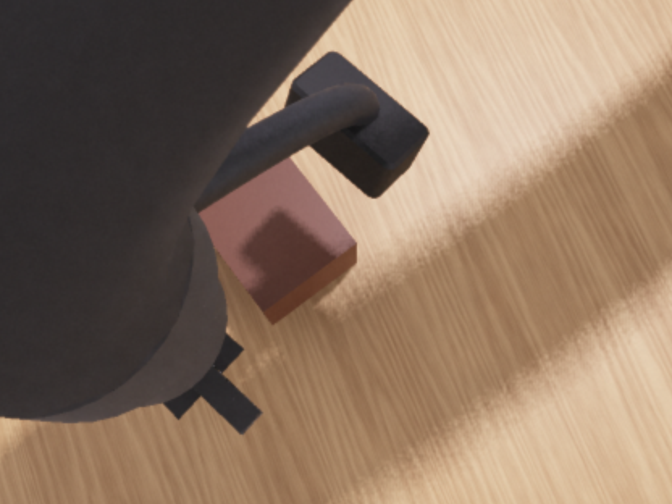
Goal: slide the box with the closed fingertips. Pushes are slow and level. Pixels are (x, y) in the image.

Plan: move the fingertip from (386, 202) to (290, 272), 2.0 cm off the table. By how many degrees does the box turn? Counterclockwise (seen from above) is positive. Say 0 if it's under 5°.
-30
